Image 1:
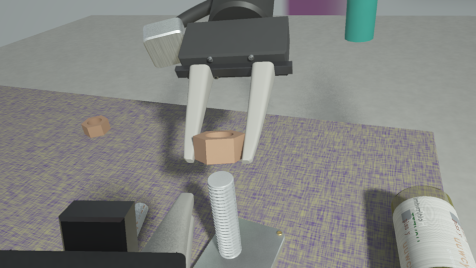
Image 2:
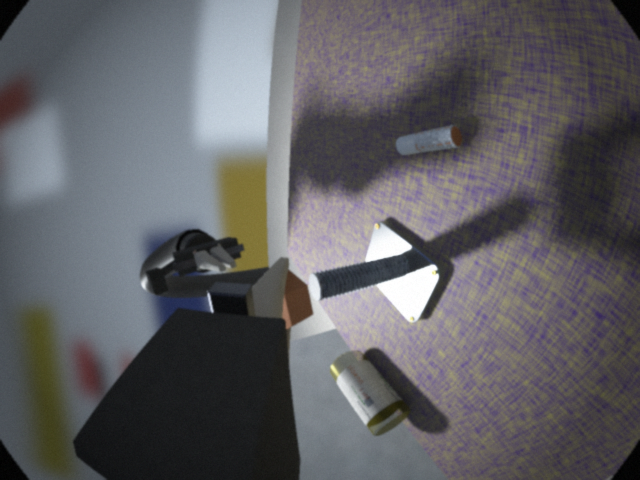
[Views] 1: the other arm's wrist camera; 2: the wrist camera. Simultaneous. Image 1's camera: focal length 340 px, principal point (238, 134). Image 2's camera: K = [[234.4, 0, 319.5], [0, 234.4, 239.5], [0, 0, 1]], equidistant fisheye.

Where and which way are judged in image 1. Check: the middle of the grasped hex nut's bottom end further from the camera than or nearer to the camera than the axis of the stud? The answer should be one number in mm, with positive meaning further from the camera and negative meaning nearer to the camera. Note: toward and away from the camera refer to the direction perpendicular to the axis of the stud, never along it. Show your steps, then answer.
Image 1: leading end at (220, 158), stud at (220, 178)
Image 2: leading end at (294, 296), stud at (314, 287)
Let g be the gap along the axis, d the offset away from image 1's camera, and s the offset to the right in image 1
s ≈ 2.2 mm
In image 1 it looks 14.5 mm out along the axis: 0.78 g + 0.62 d = 14.5
In image 2 it looks 13.7 mm out along the axis: 0.94 g - 0.33 d + 0.08 s = 13.7
Solving: g = 15.7 mm, d = 3.7 mm
So: 3.7

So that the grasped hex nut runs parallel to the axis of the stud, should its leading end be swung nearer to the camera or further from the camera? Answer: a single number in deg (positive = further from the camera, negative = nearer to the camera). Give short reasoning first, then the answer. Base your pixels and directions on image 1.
If it were straight, the grasped hex nut would be seen about 55° from end-on
It's seen about 75° from end-on
Its rear end leans 75 - 55 = 20° further from the camera, so its leading end points nearer to the camera
So: 20
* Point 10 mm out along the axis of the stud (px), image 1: (218, 167)
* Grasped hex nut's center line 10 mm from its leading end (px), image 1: (219, 144)
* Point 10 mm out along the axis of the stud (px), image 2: (300, 290)
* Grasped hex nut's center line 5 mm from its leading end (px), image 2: (287, 299)
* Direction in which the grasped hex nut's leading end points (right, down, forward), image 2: [0.70, -0.20, 0.69]
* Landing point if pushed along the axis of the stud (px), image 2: (317, 291)
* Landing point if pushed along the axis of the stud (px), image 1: (222, 175)

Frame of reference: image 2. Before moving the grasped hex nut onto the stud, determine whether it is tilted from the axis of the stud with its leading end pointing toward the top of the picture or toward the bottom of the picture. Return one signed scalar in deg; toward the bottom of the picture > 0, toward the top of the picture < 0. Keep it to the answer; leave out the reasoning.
-10

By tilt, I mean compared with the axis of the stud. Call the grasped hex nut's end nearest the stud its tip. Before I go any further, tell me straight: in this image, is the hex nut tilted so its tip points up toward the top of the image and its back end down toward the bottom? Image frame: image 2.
Yes
